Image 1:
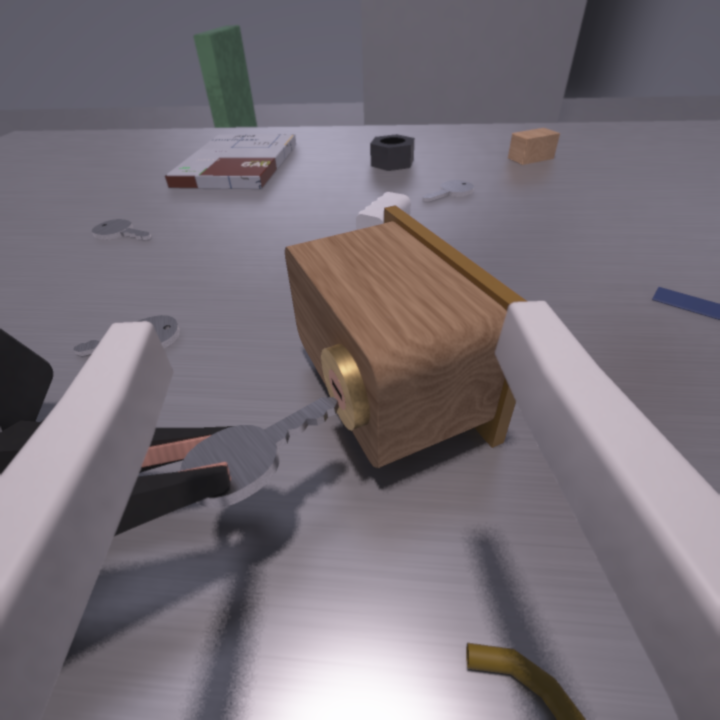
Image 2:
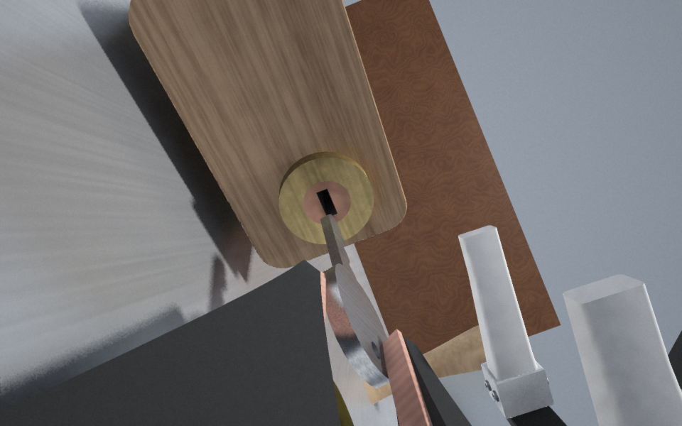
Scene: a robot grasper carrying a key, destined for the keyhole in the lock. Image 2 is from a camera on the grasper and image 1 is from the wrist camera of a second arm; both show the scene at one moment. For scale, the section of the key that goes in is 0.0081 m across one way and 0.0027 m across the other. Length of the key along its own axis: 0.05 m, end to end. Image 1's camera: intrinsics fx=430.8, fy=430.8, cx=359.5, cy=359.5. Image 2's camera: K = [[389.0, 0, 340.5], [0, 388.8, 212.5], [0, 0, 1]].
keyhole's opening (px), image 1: (337, 389)
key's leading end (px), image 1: (336, 402)
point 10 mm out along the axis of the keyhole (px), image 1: (308, 399)
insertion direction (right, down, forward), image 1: [0.91, -0.30, 0.29]
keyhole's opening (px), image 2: (327, 203)
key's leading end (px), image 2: (329, 218)
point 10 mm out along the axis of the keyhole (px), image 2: (330, 218)
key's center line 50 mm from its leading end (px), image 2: (374, 378)
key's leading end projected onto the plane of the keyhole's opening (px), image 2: (328, 215)
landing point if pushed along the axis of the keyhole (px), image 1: (342, 400)
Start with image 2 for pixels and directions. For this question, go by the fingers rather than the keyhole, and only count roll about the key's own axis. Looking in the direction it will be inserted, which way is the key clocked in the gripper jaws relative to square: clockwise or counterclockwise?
Clockwise
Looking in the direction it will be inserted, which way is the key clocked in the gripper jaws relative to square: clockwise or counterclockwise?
Clockwise
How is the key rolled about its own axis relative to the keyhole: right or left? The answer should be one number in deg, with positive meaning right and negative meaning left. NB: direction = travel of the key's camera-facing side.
-10
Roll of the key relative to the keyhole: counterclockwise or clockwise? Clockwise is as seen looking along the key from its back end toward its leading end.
counterclockwise
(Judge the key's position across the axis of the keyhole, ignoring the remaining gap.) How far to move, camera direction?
4.2 mm toward the camera.
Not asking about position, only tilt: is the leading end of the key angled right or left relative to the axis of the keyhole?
left
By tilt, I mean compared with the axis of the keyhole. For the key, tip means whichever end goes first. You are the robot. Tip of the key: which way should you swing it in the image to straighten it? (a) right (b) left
a
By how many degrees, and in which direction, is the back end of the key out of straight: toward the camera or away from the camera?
13°, away from the camera
